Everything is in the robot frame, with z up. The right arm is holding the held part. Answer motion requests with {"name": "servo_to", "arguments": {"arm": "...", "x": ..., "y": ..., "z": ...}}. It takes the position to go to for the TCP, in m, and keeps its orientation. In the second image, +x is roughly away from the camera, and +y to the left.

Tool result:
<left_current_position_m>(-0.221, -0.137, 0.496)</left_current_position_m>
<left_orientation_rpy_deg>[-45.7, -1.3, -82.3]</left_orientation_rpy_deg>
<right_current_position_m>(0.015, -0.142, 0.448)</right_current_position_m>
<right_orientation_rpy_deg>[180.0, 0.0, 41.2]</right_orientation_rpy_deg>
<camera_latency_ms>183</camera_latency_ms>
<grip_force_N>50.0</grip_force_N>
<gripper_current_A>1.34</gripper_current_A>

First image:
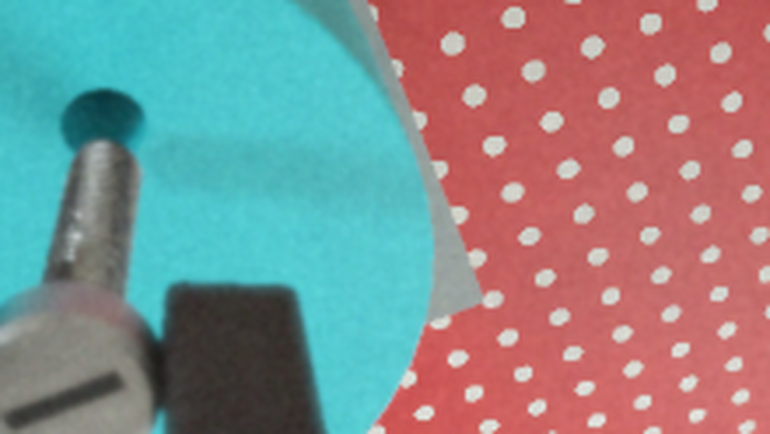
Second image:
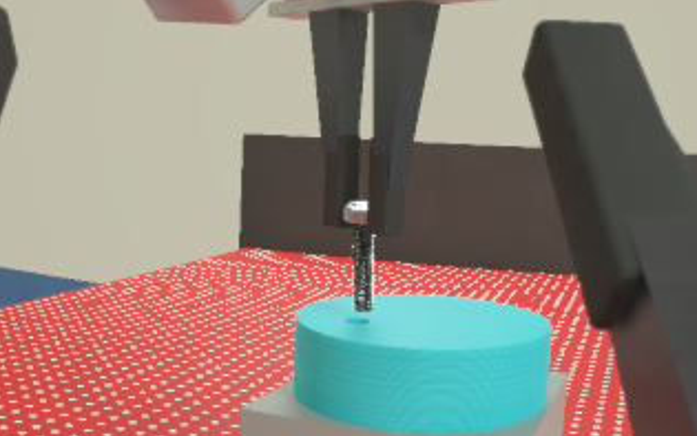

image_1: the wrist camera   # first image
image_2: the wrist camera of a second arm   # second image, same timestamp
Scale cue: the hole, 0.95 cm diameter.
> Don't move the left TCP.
{"name": "servo_to", "arguments": {"arm": "left", "x": -0.221, "y": -0.137, "z": 0.496}}
